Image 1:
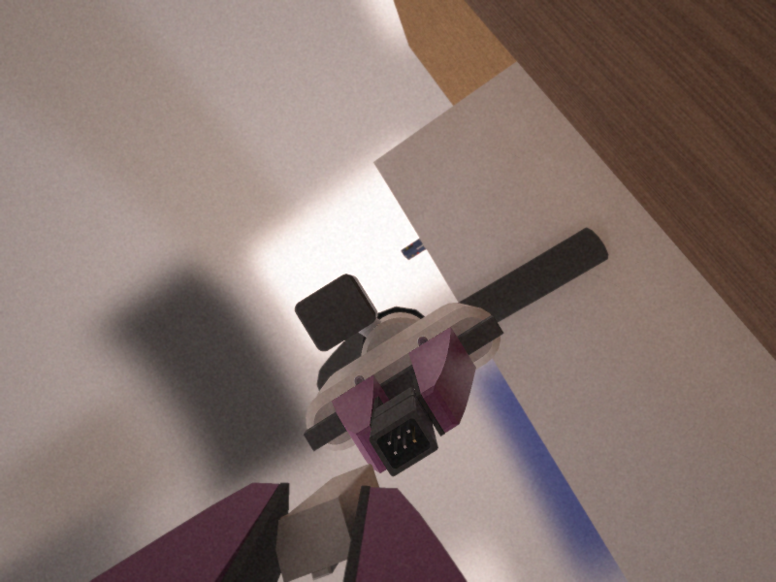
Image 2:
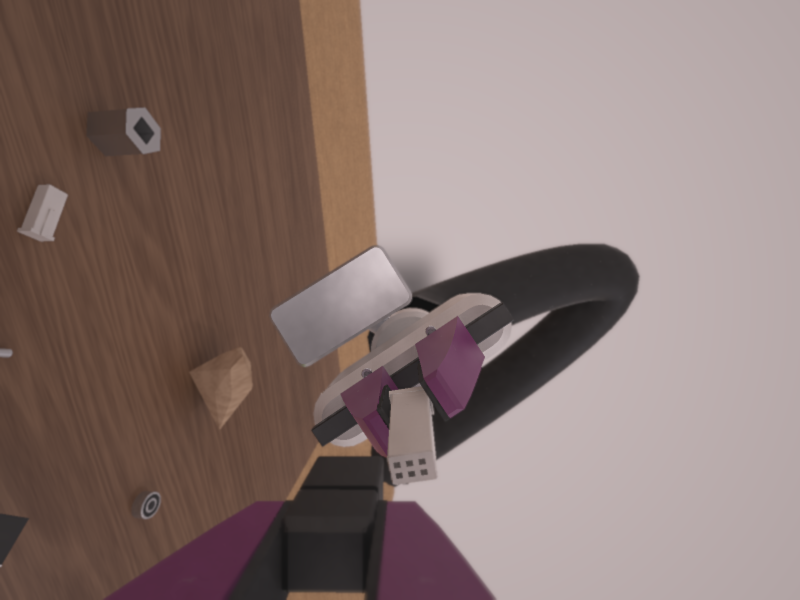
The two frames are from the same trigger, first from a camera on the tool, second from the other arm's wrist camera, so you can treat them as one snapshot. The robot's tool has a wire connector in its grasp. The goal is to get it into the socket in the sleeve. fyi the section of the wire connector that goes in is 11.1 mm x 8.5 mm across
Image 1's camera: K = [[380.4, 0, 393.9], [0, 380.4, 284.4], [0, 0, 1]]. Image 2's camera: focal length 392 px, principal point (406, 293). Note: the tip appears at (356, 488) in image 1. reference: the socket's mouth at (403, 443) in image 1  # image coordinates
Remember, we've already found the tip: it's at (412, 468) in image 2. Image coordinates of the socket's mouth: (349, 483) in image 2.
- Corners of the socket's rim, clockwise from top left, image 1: (375, 440), (413, 416), (432, 446), (393, 470)
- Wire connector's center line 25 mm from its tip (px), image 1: (321, 528)
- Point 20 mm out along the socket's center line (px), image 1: (404, 483)
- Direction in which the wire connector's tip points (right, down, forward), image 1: [0.15, 0.24, 0.96]
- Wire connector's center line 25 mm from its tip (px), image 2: (411, 409)
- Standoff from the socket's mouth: 8.3 mm
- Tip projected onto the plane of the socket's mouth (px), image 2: (412, 485)
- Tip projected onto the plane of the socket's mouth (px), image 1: (360, 471)
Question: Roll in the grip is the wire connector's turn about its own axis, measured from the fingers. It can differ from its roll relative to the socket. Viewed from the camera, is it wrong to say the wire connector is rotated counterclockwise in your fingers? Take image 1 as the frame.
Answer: No
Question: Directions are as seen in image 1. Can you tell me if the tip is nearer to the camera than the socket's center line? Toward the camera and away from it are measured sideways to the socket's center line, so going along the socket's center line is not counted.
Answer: No
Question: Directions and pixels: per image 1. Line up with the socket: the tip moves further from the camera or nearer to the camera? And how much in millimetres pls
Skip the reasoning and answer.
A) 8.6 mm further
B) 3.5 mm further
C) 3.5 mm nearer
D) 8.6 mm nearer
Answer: D
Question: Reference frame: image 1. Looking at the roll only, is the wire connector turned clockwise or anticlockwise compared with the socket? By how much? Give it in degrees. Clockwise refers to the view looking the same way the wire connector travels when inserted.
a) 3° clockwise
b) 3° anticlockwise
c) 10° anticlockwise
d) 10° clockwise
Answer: d
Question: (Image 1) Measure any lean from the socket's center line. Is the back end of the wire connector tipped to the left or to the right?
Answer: left
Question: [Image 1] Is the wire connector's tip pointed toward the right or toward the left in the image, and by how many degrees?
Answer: Toward the right, 9°
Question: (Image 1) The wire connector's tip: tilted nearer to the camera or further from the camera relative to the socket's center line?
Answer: Further
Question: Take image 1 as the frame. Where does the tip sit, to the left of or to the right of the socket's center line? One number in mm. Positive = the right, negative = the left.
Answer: -10.5
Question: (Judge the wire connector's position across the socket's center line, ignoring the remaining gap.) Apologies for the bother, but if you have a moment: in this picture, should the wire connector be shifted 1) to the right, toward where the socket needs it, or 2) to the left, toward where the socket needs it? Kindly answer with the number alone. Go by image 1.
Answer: 1
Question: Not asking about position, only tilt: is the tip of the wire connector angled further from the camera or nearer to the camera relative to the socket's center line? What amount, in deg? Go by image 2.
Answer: Further, 16°
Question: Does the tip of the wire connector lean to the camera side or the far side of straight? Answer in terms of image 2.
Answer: It leans to the far side, by 16°.
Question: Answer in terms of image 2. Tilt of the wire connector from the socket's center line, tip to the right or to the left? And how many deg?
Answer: Right, 3°
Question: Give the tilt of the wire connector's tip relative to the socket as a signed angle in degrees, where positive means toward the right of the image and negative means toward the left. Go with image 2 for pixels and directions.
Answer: +3°
